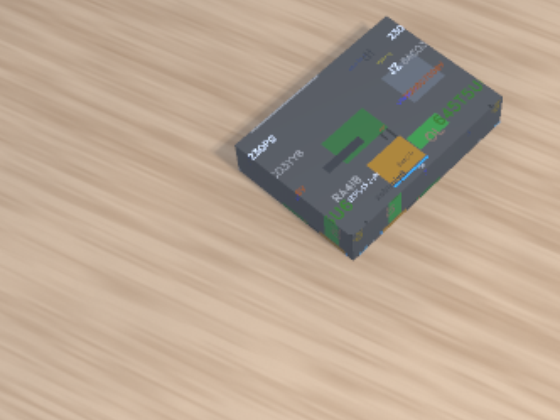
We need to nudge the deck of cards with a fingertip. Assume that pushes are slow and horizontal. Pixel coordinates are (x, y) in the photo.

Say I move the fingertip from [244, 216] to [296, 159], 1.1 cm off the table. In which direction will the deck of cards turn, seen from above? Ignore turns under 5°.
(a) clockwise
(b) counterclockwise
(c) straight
a
